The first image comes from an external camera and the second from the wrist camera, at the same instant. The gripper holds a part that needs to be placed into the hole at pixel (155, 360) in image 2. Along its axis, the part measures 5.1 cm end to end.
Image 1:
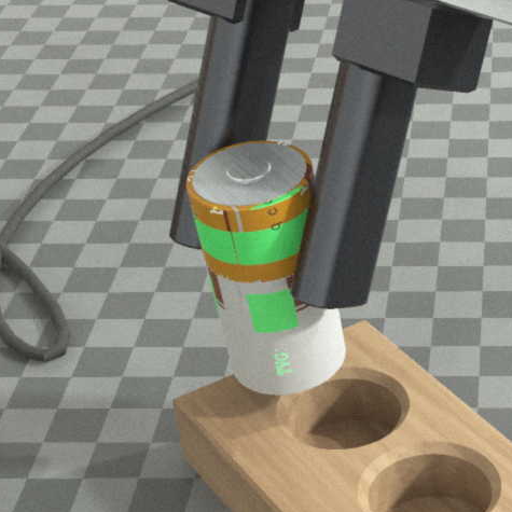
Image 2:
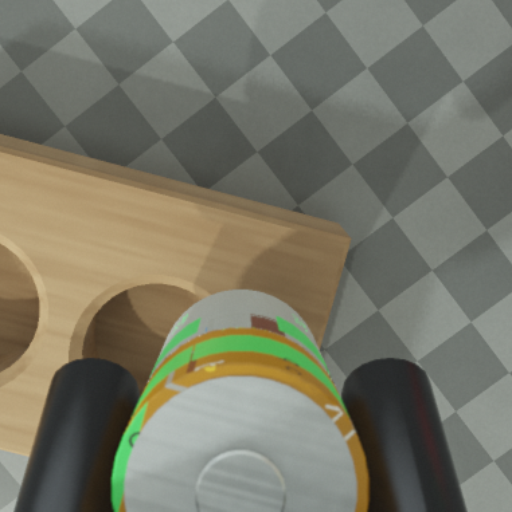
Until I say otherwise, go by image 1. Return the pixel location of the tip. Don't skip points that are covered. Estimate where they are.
(289, 358)

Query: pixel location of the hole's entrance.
(343, 406)

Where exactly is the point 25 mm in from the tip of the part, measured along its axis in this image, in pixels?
(270, 270)

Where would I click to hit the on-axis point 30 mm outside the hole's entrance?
(331, 296)

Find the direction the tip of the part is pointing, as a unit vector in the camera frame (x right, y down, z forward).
[0.06, 0.75, 0.66]

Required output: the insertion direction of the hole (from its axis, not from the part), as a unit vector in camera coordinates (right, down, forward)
[0.01, 0.80, 0.60]

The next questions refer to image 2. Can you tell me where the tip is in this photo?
(240, 367)

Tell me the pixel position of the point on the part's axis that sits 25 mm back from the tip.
(240, 414)

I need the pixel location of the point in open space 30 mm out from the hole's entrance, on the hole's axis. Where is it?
(133, 432)

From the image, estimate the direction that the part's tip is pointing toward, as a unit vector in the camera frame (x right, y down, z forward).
[0.00, -0.02, 1.00]

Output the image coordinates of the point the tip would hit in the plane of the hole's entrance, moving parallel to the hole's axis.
(240, 352)

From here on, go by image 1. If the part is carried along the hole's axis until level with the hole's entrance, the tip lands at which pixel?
(292, 385)

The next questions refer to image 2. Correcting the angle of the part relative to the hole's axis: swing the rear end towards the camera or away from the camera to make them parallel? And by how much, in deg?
away, 5°

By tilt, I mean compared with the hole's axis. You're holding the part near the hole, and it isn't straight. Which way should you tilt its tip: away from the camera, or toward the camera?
toward

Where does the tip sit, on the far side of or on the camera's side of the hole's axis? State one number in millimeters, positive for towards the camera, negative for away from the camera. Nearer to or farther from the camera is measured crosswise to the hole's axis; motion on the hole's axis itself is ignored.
3.5

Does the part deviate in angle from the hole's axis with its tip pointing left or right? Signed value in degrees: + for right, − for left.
1
